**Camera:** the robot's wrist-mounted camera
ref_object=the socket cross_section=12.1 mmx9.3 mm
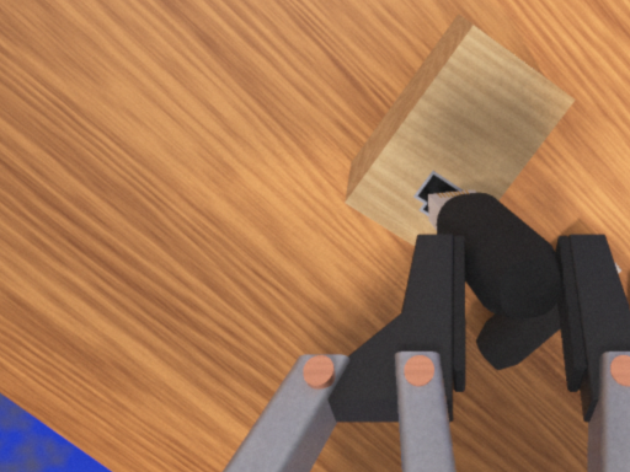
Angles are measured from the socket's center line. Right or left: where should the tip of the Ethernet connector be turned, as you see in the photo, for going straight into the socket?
right
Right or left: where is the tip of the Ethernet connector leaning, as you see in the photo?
left
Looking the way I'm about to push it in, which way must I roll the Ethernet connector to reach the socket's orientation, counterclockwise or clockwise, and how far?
Clockwise, 37°.
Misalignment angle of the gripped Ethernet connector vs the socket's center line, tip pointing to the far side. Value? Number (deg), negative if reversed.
+2
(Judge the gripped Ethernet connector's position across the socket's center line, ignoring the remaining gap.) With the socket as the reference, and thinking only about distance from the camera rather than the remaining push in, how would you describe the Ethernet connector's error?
Closer to the camera than the target
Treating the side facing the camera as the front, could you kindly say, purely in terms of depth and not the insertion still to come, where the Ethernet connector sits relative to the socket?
In front of it
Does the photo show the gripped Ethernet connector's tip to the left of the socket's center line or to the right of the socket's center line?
right
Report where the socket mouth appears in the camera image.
(444, 197)
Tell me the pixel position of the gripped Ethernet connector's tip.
(451, 204)
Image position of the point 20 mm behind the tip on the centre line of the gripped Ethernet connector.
(476, 231)
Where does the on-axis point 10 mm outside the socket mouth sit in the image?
(448, 212)
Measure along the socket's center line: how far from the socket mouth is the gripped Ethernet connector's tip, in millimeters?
8.6 mm
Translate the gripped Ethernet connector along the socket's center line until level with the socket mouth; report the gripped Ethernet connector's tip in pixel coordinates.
(448, 192)
